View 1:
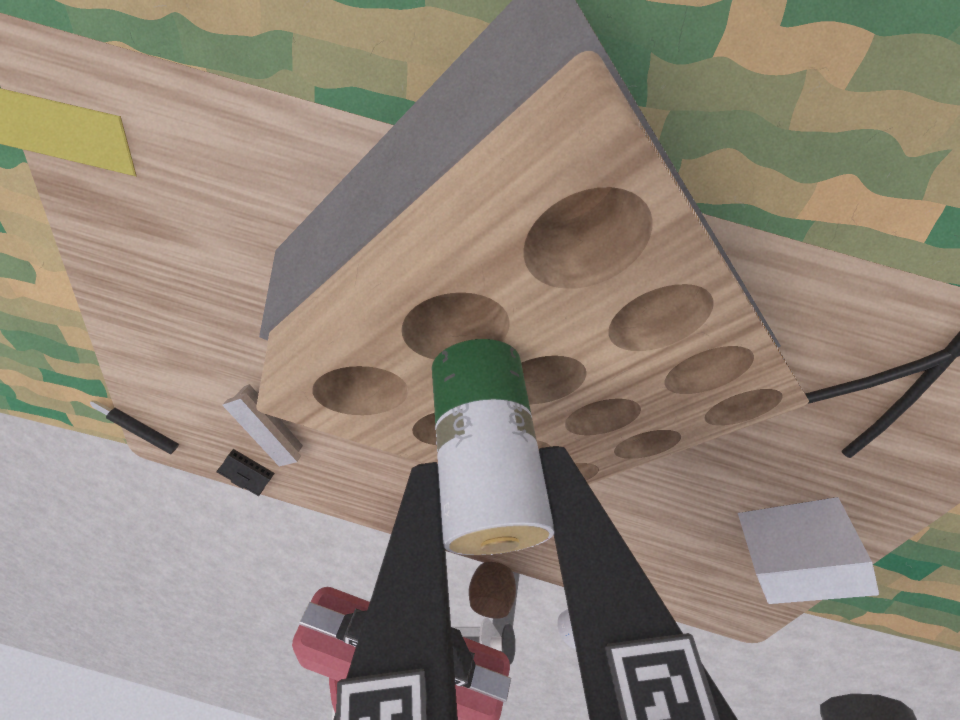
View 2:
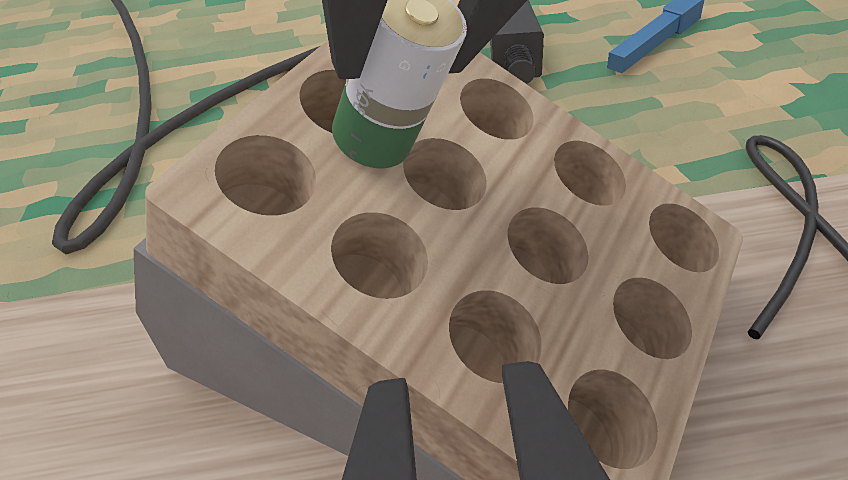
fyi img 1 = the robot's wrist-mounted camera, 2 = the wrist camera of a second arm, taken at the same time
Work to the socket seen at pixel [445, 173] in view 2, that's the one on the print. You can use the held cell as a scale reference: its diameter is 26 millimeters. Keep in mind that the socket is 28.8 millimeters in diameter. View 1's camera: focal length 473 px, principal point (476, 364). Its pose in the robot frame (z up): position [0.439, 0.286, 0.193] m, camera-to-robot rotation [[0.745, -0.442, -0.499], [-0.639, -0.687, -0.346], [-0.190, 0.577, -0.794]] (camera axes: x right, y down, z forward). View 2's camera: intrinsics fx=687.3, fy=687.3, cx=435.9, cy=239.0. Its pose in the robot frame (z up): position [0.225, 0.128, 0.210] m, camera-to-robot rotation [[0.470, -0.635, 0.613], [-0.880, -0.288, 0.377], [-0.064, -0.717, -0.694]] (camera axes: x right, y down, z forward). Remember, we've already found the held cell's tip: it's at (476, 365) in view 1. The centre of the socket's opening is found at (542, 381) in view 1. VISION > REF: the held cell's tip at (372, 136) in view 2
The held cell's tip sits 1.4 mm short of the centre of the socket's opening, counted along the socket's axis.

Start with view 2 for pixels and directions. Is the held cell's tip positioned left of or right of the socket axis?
Left
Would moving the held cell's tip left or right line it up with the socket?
Right
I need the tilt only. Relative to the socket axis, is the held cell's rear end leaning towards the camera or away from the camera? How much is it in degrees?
0°
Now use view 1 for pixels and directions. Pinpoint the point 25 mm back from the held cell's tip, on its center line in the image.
(486, 443)
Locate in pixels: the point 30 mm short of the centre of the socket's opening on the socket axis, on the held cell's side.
(561, 469)
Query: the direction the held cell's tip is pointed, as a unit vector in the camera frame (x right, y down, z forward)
[-0.11, -0.82, 0.56]
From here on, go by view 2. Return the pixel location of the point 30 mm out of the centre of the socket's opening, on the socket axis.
(480, 111)
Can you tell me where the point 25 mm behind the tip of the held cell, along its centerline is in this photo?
(394, 81)
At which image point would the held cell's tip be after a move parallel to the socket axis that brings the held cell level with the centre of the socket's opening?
(371, 139)
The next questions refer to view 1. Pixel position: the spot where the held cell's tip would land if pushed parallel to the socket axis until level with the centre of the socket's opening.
(475, 361)
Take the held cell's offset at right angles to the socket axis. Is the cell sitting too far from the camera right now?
No
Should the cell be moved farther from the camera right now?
Yes
